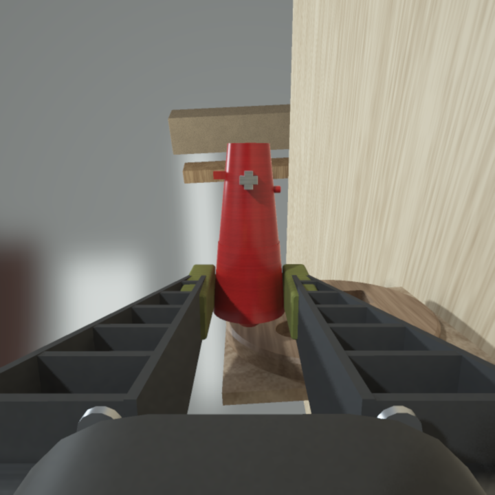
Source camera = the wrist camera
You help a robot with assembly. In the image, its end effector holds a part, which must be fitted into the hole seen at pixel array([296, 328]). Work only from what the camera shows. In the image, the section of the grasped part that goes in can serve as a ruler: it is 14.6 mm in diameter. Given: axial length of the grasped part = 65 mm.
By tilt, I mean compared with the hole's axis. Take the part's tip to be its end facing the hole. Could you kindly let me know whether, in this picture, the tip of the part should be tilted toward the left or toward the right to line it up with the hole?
The tip should be tilted toward the right.

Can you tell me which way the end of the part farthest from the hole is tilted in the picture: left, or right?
Right

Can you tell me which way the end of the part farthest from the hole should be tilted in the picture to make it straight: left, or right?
Left

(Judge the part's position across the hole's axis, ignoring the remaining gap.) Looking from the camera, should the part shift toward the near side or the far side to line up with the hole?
Far side

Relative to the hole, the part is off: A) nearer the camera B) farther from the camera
A

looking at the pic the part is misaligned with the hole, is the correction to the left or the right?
to the right

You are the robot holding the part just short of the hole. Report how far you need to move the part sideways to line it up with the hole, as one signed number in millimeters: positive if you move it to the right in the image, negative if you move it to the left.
+18.1 mm

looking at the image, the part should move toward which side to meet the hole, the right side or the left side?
the right side
